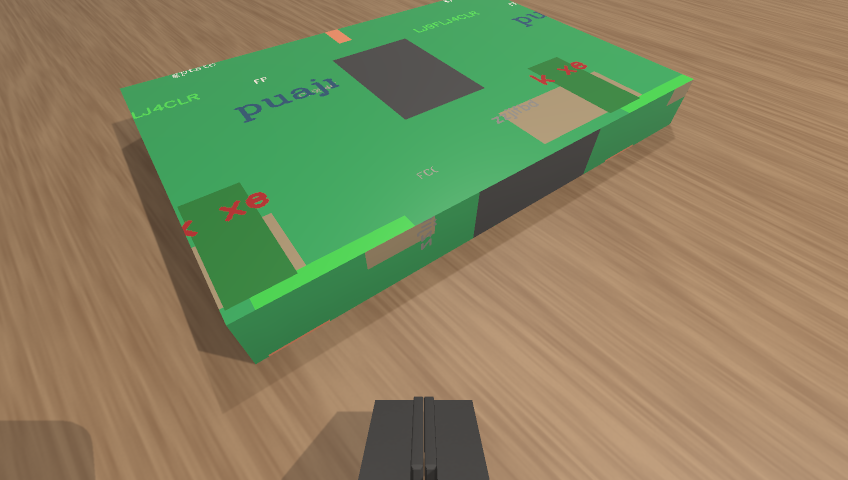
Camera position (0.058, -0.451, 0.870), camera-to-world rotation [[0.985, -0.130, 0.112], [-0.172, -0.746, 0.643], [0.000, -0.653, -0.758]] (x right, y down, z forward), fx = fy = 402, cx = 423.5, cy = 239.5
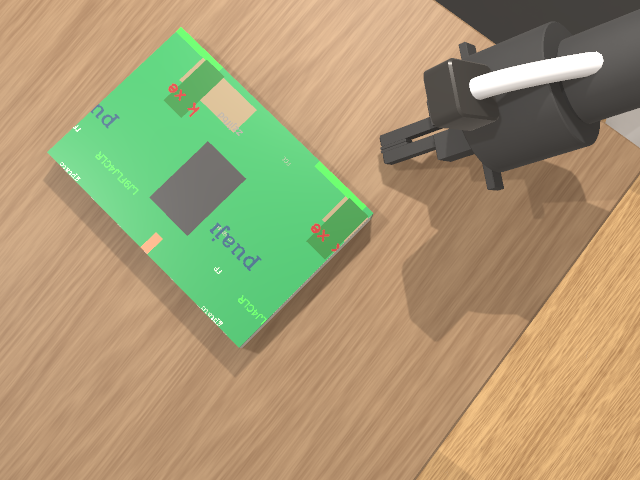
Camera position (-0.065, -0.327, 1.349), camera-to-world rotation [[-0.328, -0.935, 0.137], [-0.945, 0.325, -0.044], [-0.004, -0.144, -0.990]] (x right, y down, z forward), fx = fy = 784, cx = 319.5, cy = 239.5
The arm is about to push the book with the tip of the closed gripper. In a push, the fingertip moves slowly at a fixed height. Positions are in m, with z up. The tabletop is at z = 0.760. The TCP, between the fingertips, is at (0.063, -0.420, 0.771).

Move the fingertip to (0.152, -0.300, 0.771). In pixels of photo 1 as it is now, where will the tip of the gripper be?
(571, 106)

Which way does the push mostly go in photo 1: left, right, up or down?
up

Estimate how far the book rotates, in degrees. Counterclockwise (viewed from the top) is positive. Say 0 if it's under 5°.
17
